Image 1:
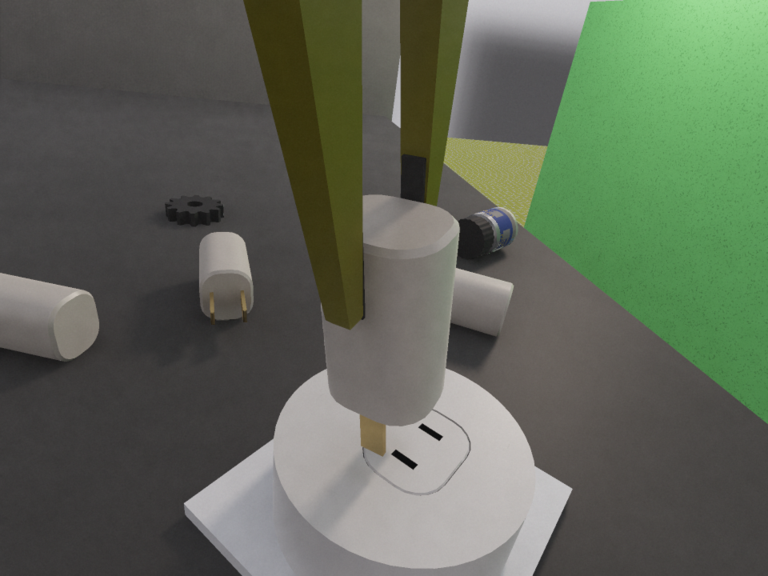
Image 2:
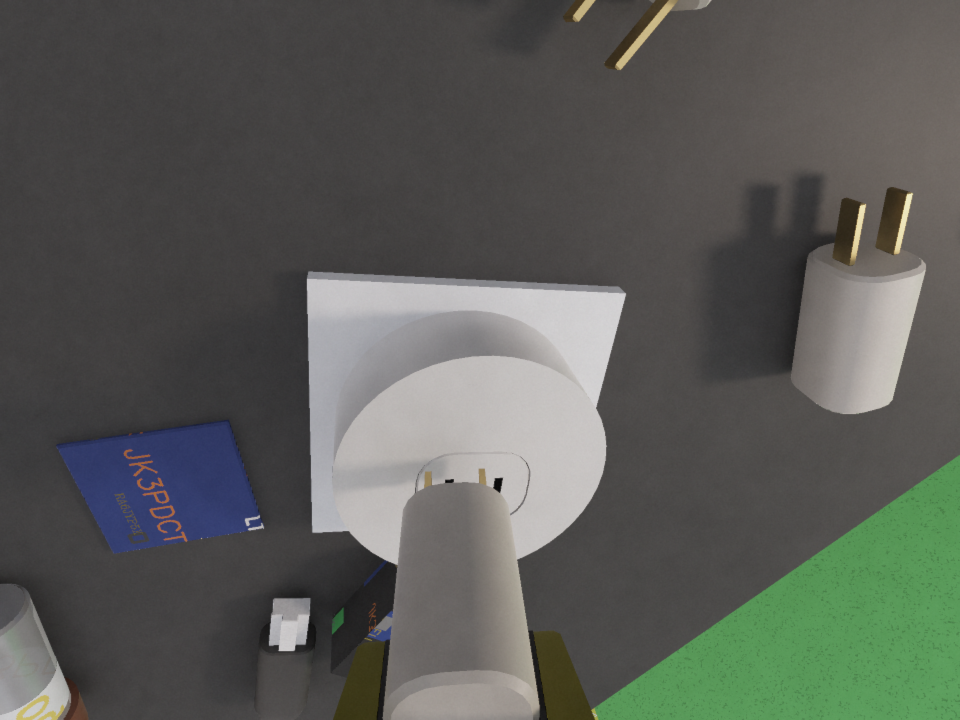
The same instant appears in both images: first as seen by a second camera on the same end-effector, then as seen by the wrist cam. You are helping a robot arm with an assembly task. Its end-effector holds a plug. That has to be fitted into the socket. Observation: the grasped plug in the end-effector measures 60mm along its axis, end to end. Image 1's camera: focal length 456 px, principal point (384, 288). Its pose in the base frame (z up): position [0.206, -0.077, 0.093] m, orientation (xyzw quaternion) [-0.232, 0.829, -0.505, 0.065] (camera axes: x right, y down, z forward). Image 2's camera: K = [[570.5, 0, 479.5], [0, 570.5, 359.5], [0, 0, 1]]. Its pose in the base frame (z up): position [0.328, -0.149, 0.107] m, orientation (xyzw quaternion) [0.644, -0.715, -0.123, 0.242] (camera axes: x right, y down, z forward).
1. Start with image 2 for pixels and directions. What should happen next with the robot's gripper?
Swing the plug's rear end 7 deg right and 5 deg to the far side, pivoting on its tip. Roll it 8 deg clockwise, as seen from its rear end. Move the plug 3.6 mm right and 8.4 mm to the far side. Then push it straight in.
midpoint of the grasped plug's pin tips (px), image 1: (385, 431)
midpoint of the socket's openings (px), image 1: (417, 445)
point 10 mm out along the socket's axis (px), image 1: (424, 417)
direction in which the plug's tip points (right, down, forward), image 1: [0.00, 0.83, 0.55]
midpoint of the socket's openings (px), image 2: (472, 489)
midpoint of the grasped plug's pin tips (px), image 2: (455, 479)
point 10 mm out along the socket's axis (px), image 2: (480, 517)
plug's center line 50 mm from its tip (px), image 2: (460, 673)
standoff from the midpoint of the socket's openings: 4.2 mm
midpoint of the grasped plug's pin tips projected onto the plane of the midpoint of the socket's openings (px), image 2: (452, 468)
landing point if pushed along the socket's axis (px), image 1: (383, 443)
